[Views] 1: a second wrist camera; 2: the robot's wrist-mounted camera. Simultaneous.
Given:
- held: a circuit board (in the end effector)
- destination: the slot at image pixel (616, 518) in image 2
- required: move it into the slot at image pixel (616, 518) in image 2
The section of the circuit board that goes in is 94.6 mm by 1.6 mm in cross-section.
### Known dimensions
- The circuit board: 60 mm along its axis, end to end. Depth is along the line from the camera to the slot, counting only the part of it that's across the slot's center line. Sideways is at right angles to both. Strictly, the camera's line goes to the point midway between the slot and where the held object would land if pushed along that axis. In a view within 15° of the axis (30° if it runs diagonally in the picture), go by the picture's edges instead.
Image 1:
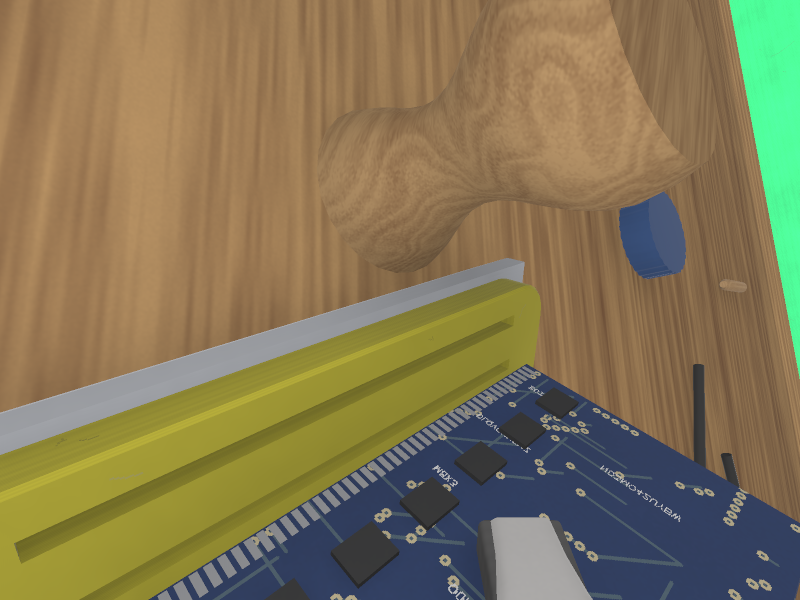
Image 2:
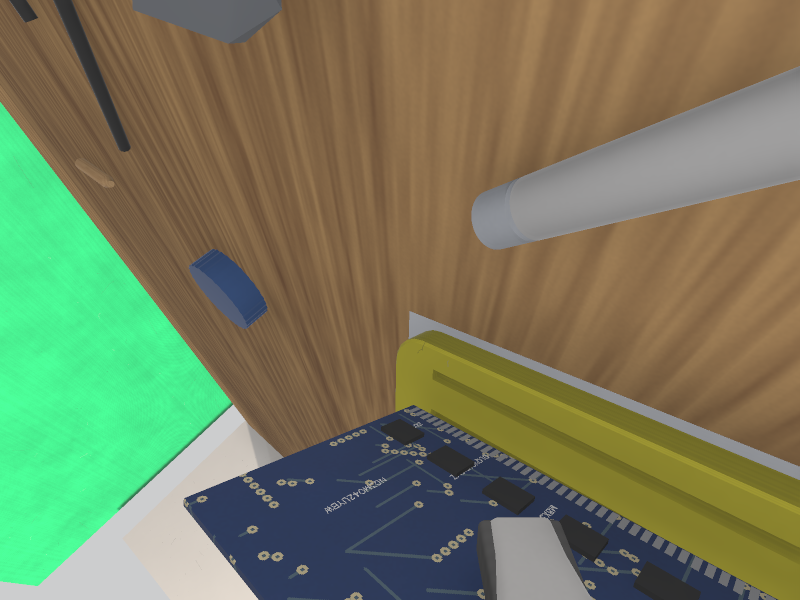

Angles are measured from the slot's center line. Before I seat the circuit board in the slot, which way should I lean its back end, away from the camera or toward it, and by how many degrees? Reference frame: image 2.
Away from the camera, by 9 degrees.
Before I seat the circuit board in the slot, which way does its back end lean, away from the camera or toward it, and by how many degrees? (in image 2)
Toward the camera, by 9 degrees.
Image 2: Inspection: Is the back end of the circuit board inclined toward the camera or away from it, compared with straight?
The back end is inclined 9° toward the camera.
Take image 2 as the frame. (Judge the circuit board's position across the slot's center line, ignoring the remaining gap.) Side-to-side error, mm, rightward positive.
-4.9 mm
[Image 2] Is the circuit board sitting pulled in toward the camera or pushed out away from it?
Pulled in toward the camera, 1.1 mm.
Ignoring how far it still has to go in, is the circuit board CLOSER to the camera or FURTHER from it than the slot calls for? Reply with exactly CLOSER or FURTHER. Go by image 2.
CLOSER
